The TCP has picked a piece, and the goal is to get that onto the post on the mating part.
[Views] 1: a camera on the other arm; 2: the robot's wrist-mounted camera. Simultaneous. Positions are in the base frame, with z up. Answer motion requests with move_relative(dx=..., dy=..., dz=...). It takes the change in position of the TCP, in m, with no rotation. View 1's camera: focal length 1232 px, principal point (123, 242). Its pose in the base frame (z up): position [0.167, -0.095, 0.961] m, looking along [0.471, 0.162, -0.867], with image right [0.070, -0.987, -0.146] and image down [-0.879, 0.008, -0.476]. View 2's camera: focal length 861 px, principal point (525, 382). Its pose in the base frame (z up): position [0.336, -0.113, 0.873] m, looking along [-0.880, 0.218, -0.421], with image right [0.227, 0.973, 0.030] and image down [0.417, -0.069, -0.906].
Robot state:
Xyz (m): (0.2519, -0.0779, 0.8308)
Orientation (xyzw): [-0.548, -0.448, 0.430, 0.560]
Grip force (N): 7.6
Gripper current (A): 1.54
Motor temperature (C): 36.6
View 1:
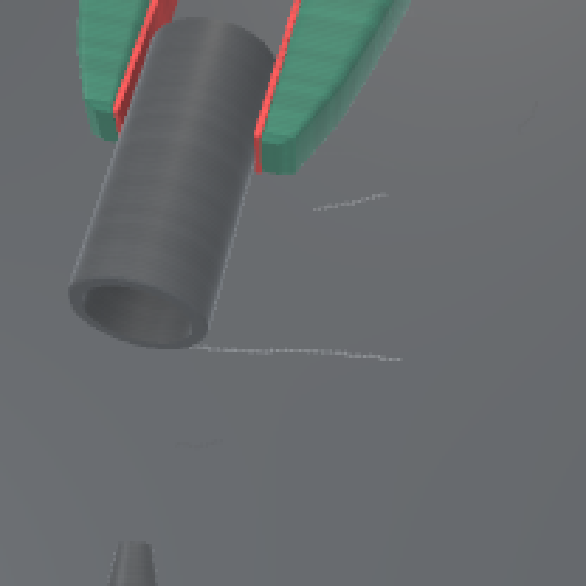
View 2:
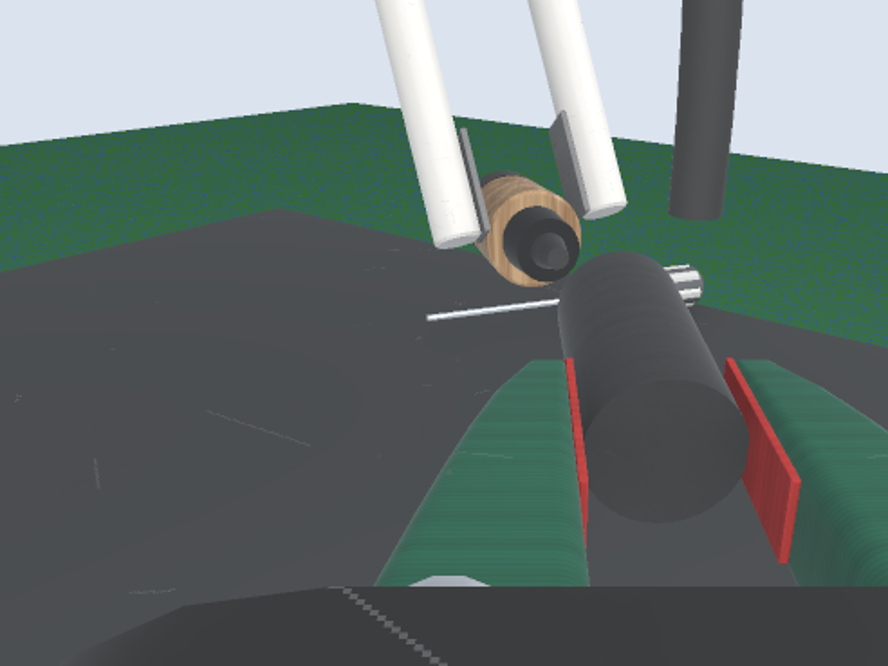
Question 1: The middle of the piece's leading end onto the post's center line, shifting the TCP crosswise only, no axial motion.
move_relative(dx=-0.0001, dy=-0.0015, dz=0.0015)
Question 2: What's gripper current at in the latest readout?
1.54 A
